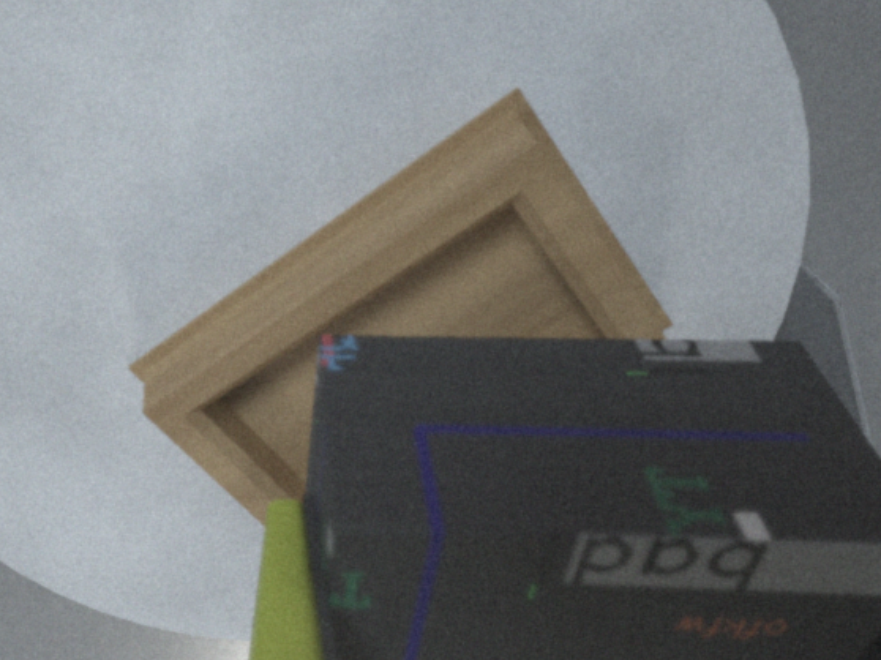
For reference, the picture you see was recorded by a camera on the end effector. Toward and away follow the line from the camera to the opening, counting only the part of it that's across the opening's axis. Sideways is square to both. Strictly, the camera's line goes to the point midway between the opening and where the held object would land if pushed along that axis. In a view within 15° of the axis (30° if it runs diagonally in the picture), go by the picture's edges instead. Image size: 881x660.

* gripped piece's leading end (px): (524, 436)
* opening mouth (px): (404, 390)
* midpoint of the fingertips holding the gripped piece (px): (546, 529)
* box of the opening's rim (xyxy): [200, 210, 622, 530]
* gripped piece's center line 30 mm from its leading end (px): (580, 622)
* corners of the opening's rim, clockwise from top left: (200, 417), (515, 210), (622, 362), (318, 530)
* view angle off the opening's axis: 37.3 degrees
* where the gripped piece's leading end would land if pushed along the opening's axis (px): (480, 332)
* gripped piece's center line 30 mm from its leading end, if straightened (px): (599, 613)
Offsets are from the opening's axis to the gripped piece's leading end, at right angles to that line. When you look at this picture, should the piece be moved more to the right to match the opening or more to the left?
left
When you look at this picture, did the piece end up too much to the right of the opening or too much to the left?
right
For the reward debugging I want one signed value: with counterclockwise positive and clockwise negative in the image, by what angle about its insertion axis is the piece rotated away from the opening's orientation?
-39.1°
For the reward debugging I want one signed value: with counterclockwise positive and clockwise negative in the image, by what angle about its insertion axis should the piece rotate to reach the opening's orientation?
39.1°
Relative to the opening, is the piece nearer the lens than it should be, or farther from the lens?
Nearer
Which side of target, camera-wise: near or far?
Near.
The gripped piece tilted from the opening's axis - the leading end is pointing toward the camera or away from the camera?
toward
